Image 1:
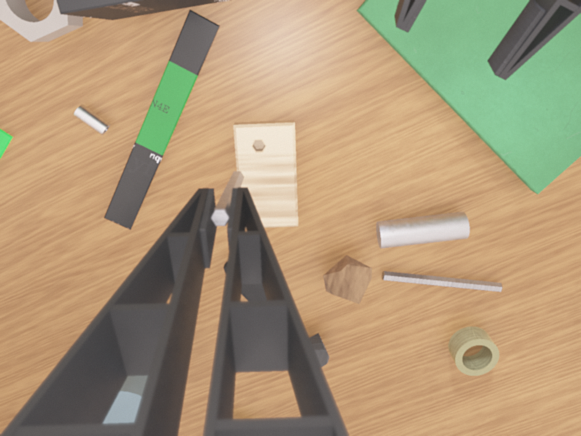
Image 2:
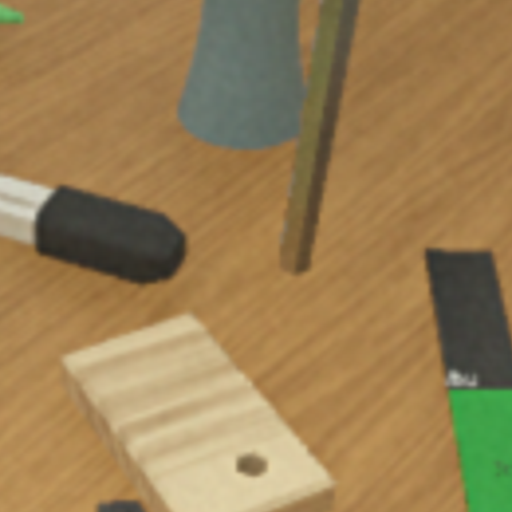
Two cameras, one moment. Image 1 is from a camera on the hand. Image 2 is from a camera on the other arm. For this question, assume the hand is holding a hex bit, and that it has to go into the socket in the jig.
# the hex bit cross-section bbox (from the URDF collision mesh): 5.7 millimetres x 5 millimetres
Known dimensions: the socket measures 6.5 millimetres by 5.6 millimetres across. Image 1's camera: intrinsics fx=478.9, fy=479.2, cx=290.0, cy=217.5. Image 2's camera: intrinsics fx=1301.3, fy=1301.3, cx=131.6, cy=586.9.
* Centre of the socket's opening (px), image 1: (258, 146)
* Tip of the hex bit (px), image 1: (237, 176)
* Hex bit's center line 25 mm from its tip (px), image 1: (232, 188)
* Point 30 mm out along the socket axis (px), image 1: (255, 160)
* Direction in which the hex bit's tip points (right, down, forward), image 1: [-0.03, -0.25, 0.97]
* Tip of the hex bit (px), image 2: (293, 265)
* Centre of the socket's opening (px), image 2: (252, 463)
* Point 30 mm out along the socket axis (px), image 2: (265, 337)
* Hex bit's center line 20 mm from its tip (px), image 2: (311, 165)
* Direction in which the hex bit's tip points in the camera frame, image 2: [-0.03, 0.54, 0.84]
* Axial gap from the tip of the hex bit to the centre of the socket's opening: 39 mm
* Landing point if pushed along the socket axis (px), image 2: (272, 435)
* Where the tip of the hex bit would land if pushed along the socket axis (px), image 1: (244, 155)
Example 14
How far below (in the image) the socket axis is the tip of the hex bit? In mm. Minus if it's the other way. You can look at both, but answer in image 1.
5
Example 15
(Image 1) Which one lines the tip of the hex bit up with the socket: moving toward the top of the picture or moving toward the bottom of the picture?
Up
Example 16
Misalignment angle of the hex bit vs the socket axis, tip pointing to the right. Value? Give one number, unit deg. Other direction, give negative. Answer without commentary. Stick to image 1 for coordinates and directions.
-1.2
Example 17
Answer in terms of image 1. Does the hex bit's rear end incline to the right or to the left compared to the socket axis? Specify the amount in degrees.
1.2 degrees right
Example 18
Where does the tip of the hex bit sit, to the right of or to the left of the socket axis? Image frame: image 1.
Left
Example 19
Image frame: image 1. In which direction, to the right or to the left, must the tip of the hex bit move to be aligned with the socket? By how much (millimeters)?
7 mm right
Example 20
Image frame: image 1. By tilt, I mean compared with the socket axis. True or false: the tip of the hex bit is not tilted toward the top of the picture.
True
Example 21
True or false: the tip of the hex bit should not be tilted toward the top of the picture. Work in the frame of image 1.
False
